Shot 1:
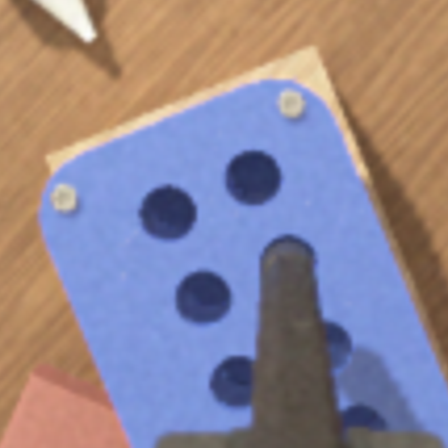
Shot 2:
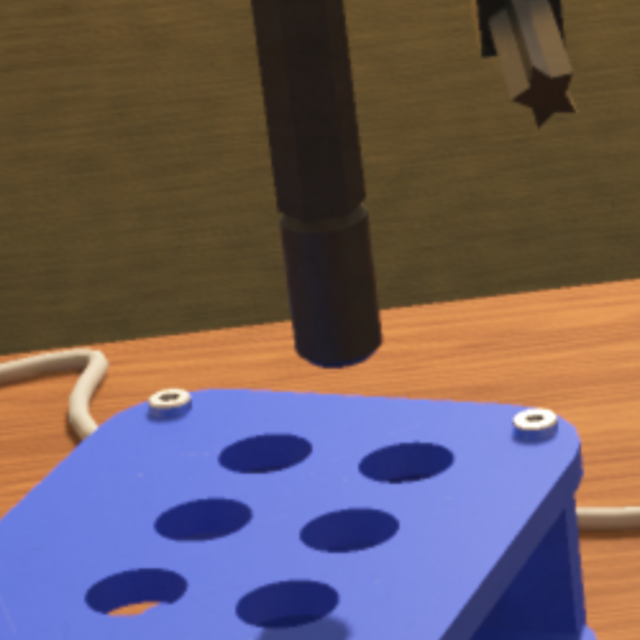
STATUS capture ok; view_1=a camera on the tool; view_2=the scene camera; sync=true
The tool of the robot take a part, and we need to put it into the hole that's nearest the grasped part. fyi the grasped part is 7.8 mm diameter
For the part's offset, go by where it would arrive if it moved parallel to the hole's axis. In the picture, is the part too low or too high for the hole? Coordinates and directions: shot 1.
It's too high in the picture.
